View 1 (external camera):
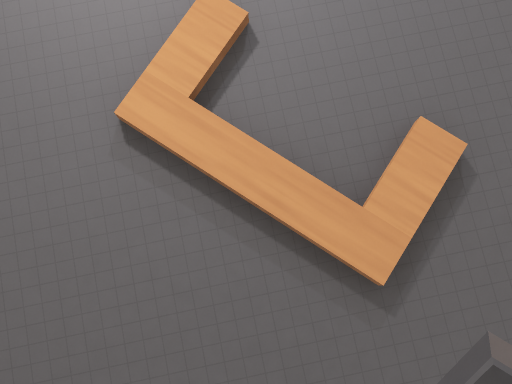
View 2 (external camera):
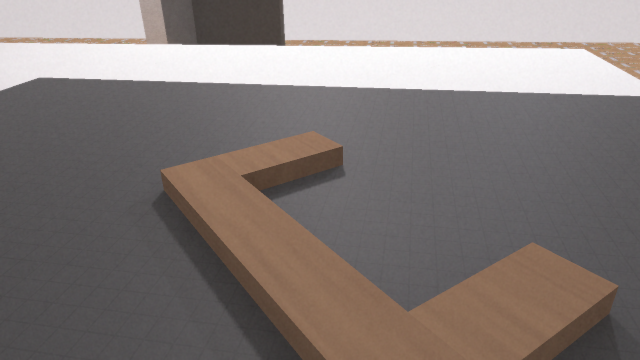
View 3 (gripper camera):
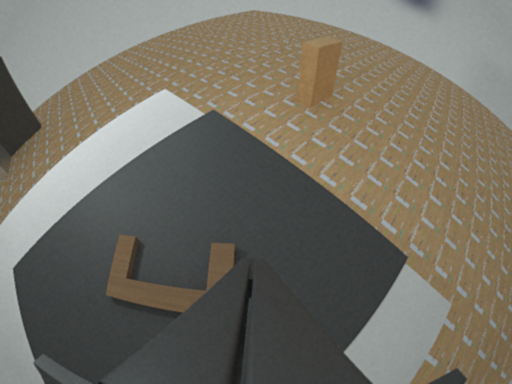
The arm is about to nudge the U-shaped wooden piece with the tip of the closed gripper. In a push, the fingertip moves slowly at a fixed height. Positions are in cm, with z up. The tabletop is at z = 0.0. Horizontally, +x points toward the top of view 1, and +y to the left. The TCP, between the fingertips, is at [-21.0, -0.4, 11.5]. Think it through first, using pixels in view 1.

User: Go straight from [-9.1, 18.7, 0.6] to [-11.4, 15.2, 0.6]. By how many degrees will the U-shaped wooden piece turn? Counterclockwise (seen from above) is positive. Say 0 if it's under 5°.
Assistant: Center of mass: [277, 148]
Path: [107, 43] to [168, 82]
Looking along the push, its line passes 0.1 cm right of the center of mass.
That leaves almost no lever to turn it.
Answer: 0
